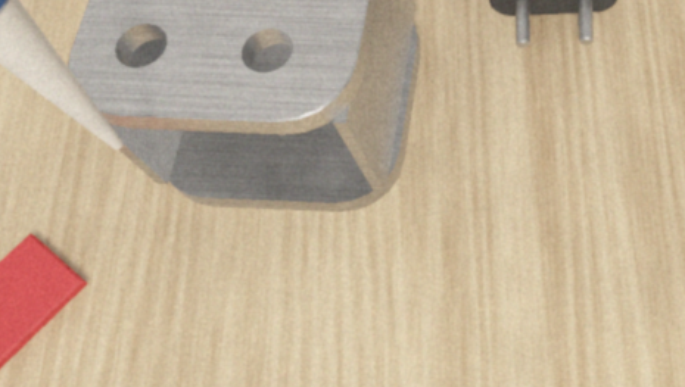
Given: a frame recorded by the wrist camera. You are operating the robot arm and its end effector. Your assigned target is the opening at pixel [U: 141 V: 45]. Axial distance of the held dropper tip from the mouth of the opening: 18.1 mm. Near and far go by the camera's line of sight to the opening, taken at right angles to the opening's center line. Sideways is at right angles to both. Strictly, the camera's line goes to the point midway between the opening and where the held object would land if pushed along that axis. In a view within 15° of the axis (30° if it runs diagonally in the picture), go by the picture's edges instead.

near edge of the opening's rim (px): (156,60)
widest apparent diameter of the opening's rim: 55 px
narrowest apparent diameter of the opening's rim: 41 px
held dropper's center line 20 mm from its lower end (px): (72,99)
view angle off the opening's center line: 39°
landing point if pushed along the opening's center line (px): (155,178)
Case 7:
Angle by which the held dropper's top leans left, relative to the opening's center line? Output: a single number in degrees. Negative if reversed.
-2
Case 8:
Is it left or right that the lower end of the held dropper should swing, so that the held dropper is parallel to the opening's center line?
right
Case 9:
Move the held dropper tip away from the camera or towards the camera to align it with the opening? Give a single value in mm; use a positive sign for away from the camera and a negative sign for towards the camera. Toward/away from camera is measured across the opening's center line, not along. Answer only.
+31
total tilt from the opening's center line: 2°
